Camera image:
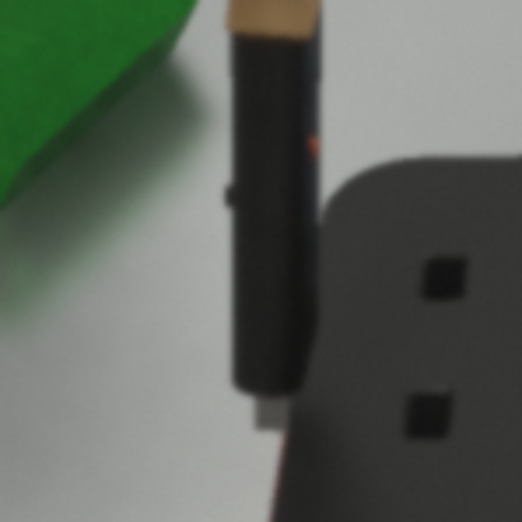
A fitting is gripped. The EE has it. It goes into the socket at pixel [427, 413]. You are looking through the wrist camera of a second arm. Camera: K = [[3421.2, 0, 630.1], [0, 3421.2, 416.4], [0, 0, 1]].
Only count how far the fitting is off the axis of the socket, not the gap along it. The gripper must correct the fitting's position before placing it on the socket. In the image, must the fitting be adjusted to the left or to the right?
To the right
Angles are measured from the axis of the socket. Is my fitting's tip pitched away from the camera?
No.
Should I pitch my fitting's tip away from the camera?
Yes.
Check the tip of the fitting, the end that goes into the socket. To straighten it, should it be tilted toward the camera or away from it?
Away from it
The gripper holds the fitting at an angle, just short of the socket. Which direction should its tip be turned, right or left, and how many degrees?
Right, 6.4 degrees
